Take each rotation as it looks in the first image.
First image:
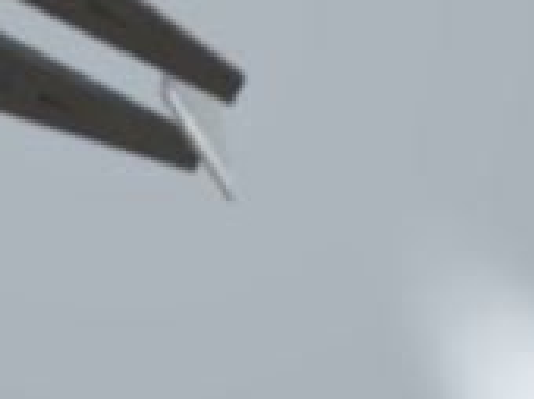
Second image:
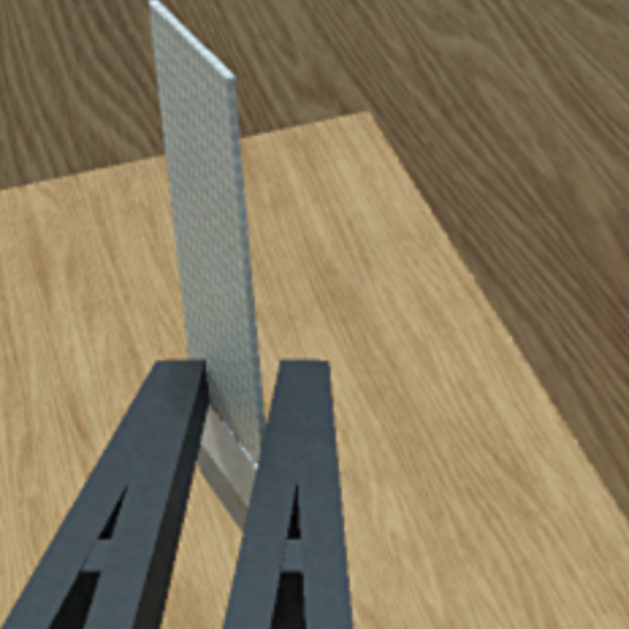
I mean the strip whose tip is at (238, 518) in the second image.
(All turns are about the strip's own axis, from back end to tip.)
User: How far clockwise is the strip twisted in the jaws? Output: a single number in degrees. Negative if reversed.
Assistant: +30
